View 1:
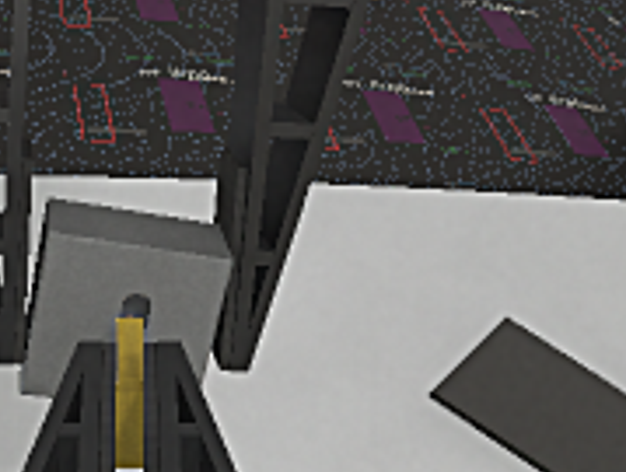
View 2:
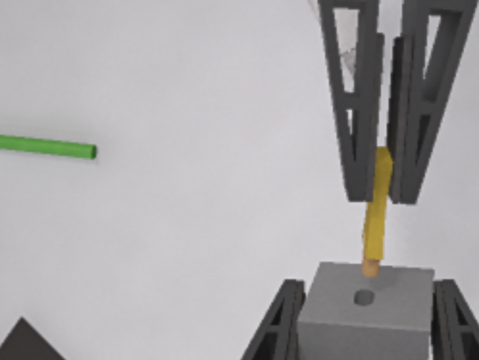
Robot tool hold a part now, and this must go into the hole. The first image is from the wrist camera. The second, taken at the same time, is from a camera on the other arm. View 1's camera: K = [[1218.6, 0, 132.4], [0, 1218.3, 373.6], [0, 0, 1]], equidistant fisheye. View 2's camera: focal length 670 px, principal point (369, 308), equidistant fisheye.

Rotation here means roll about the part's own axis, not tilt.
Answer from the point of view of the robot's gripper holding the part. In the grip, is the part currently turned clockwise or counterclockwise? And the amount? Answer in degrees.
0.0 deg
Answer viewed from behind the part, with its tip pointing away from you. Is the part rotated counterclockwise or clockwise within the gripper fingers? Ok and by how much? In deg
0.0 deg
